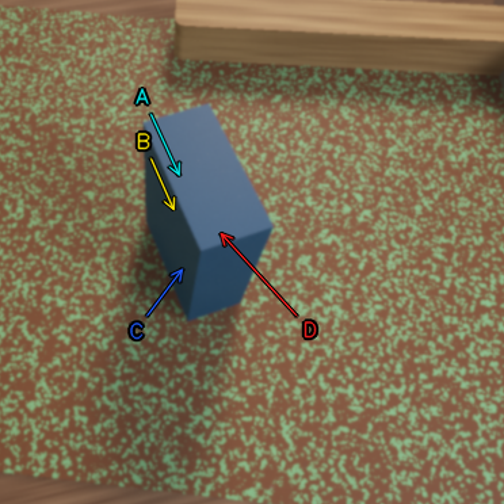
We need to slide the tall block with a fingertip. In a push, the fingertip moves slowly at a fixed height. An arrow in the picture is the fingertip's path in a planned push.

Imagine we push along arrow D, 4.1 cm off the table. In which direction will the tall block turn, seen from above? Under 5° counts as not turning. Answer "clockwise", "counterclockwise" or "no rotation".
no rotation
